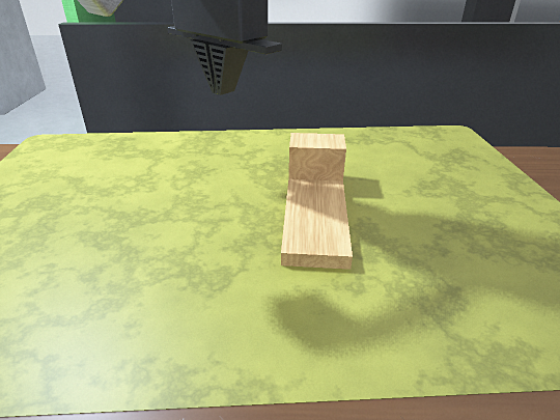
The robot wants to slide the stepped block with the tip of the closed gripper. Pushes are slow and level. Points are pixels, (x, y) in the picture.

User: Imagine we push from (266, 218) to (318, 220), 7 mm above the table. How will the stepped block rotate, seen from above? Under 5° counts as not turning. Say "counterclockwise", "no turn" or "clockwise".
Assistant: counterclockwise

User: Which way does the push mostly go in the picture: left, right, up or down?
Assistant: right
